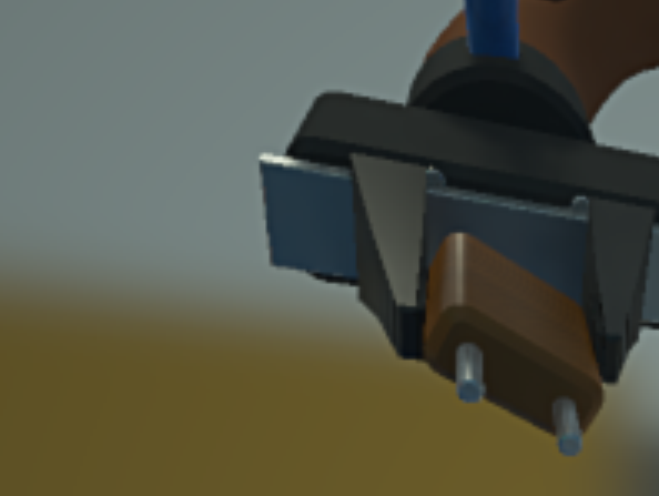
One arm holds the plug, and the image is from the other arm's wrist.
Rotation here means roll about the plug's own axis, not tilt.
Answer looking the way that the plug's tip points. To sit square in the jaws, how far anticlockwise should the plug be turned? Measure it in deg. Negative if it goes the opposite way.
-25
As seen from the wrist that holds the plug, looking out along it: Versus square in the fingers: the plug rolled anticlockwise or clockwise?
anticlockwise
